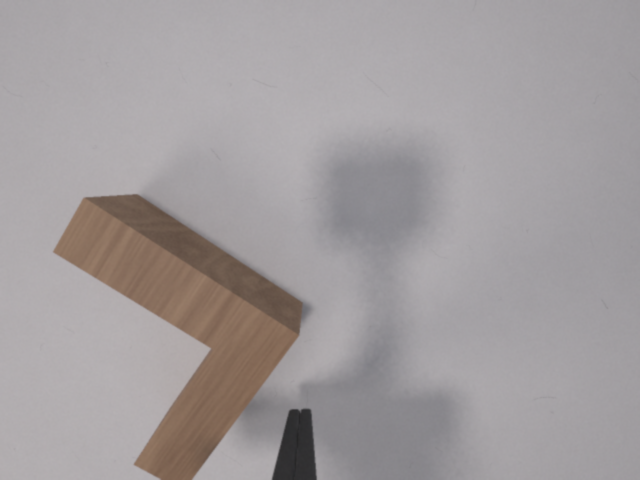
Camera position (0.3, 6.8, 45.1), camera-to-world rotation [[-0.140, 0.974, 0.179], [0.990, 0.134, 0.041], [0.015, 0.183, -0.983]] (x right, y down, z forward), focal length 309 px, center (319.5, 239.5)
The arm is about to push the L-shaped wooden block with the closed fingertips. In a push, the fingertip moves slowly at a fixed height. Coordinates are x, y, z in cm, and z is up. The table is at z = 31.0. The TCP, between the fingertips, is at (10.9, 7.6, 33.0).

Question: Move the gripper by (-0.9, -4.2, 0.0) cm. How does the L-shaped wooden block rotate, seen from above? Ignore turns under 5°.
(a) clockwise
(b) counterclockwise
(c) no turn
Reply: a
